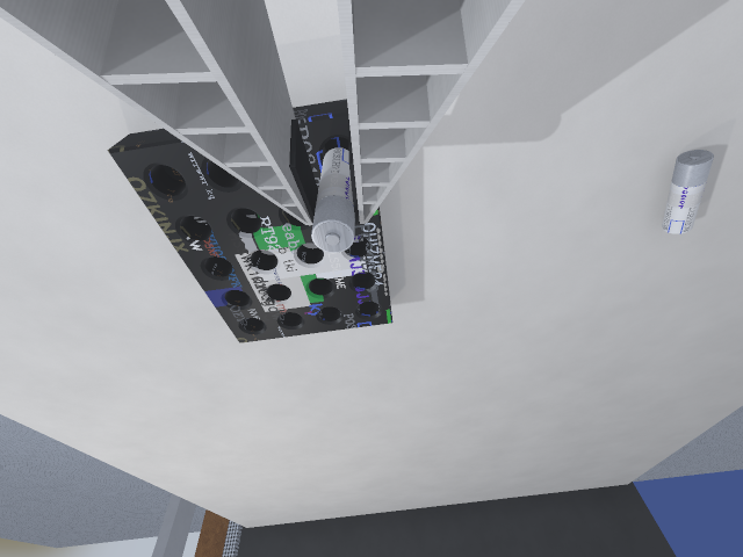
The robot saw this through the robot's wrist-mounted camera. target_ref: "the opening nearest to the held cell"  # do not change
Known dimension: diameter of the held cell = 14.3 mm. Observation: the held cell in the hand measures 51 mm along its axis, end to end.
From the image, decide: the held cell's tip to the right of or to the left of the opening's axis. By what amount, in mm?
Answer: right, 0.1 mm

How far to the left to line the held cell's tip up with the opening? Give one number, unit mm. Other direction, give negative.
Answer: +0.1

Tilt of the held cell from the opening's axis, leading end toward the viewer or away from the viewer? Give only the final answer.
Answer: toward

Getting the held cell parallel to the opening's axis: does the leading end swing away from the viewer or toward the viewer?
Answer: away

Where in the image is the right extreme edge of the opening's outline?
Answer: (356, 156)

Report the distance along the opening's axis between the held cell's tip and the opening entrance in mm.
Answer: 5.7 mm

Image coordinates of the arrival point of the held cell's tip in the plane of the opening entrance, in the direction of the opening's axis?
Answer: (339, 157)

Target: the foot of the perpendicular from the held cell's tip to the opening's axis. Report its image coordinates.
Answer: (339, 161)

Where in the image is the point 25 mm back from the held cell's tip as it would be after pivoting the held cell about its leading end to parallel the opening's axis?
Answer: (339, 190)

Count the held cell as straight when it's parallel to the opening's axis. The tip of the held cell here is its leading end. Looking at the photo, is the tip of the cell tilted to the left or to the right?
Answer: To the right.

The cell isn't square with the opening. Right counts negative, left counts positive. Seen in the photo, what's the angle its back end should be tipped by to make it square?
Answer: -3°

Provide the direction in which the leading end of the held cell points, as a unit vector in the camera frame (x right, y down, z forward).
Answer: [-0.01, -0.73, 0.68]

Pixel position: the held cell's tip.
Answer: (339, 163)

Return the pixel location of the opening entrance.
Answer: (339, 155)
